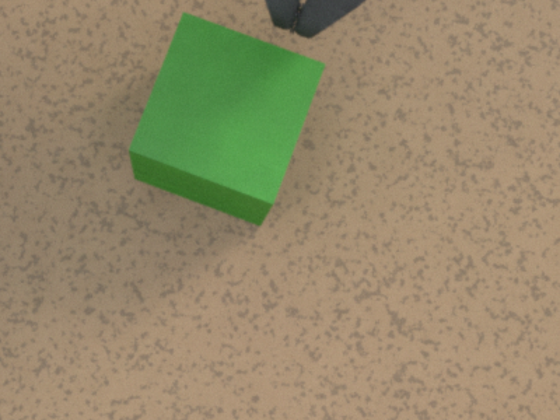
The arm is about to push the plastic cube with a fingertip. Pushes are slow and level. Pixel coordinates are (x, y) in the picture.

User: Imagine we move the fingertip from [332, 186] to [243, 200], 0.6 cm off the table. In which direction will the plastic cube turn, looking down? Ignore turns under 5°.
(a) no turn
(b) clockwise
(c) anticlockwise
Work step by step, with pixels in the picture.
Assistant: In the picture, it goes mostly left.
The center of mass is at [224, 125]. Projected to the push's height, it's at [221, 137].
The push's line passes below the center of mass.
Pushing left, below the center of mass, turns it clockwise.
Answer: b
